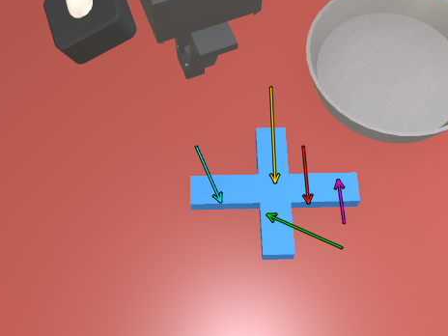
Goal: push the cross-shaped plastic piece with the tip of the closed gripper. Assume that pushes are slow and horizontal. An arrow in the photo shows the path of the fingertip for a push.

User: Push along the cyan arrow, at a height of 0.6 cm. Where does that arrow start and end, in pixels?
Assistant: From (196, 146) to (220, 201)

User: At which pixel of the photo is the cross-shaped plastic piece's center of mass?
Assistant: (273, 191)

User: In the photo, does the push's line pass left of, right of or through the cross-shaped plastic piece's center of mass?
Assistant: Left of it

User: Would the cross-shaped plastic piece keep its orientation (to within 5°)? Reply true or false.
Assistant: false
